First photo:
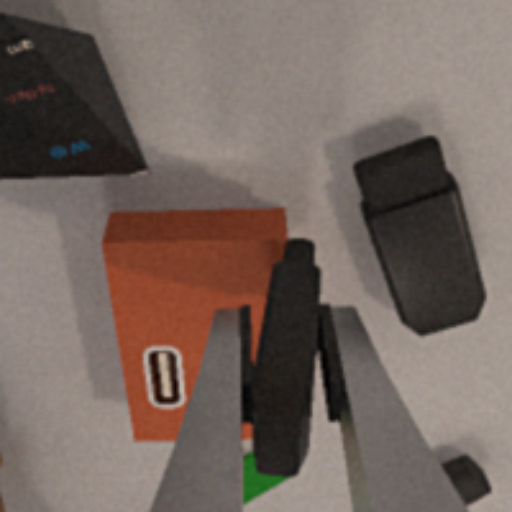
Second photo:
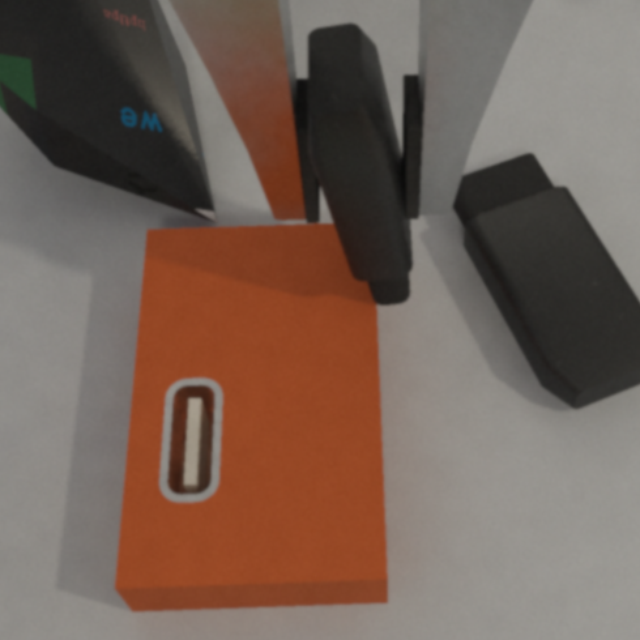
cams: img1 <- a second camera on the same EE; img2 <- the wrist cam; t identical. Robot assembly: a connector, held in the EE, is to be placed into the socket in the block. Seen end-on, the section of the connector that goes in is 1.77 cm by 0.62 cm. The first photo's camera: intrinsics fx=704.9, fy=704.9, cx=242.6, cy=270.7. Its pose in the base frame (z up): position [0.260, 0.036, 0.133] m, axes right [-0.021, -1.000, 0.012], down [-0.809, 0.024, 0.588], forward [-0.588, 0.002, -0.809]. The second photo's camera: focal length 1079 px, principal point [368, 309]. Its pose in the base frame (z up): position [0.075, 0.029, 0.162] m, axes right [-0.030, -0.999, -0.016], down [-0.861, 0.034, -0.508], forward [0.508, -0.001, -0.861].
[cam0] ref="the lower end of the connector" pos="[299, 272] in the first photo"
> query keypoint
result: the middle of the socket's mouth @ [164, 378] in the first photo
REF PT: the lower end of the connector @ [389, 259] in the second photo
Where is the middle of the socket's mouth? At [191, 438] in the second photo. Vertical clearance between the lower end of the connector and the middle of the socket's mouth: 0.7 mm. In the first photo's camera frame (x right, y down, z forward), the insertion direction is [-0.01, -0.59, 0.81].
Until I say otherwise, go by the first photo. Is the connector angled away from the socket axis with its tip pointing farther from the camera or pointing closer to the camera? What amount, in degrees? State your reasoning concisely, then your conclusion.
Tip at [299, 272]
30 mm back along its center line: [286, 373]
If it were straight, that would be at [312, 372]
The difference has a component of 1.9 px farther from the camera
At about 4.12 px/mm, that's 1.9 / 4.12 = 0.5 mm
Its rear end leans asin(0.5 / 30) = 1° that way, so its tip points closer to the camera
Answer: 1 degree closer
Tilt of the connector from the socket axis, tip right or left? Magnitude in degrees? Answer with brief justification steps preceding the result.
Tip at [299, 272]
30 mm back along its center line: [286, 373]
If it were straight, that would be at [312, 372]
The difference has a component of 25.7 px left
At about 5.65 px/mm, that's 25.7 / 5.65 = 4.5 mm
Its rear end leans asin(4.5 / 30) = 9° that way, so its tip points right
Answer: 9 degrees right
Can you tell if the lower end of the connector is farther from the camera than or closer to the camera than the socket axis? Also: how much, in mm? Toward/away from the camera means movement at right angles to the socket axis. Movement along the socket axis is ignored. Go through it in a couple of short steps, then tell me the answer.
The first photo: tip at [299, 272], socket at [164, 378]
The second photo: tip at [389, 259], socket at [191, 438]
Let g be the gap along the axis, d the offset away from the first photo's camera, and s the offset to the right in the first photo
s ≈ 29.9 mm
In the first photo it looks -24.5 mm out along the axis: 0.71 g + 0.7 d - 0.09 s = -24.5
In the second photo it looks 15.2 mm out along the axis: 0.43 g - 0.82 d - 0.37 s = 15.2
Solving: g = 0.6 mm, d = -31.7 mm
Answer: 31.7 mm closer
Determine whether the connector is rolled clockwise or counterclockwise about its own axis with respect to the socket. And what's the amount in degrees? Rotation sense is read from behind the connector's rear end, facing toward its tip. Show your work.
Across its tip, its midline runs from [284, 271] to [314, 273]
Matched to the socket, that would run from [284, 271] to [314, 273]
So it's rolled about 0°
Answer: 0 degrees
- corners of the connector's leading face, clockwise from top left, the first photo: [285, 236], [316, 238], [312, 305], [284, 303]
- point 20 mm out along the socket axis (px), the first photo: [157, 444]
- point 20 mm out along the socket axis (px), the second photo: [168, 378]
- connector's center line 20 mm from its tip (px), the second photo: [369, 188]
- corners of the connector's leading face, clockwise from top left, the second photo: [369, 217], [405, 213], [411, 303], [373, 308]
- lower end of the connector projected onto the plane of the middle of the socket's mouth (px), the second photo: [389, 261]
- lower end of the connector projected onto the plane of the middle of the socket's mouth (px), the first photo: [299, 270]
